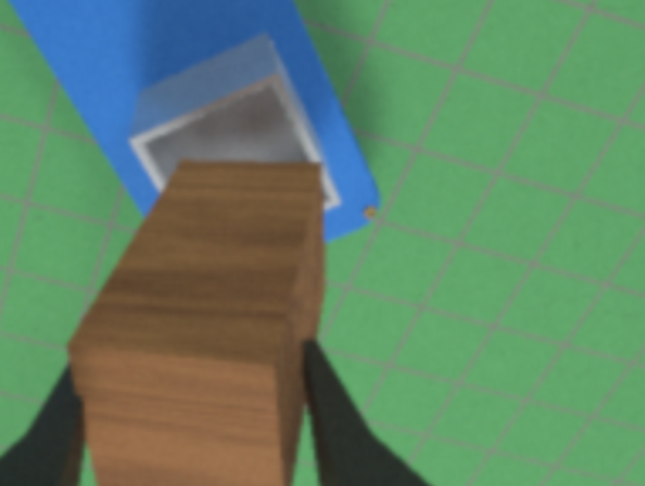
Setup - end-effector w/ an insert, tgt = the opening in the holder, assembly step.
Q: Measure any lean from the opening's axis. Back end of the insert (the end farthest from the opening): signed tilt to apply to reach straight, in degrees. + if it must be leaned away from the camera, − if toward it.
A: 2°
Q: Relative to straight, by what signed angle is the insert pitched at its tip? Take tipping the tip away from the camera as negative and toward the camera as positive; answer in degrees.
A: -2°
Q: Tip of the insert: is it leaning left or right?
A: Right.
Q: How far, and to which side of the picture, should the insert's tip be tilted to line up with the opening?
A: 14° to the left
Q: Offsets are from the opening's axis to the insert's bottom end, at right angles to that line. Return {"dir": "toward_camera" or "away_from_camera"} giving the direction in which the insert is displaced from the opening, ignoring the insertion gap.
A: {"dir": "away_from_camera"}
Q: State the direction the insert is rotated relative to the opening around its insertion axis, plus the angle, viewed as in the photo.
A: clockwise, 21°
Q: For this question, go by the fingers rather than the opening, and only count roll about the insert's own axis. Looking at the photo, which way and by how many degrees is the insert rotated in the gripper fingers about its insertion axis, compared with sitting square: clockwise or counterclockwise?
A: counterclockwise, 6°
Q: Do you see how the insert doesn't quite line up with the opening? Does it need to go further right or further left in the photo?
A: It needs to go further left.
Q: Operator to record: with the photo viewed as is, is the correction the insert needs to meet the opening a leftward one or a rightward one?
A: Leftward
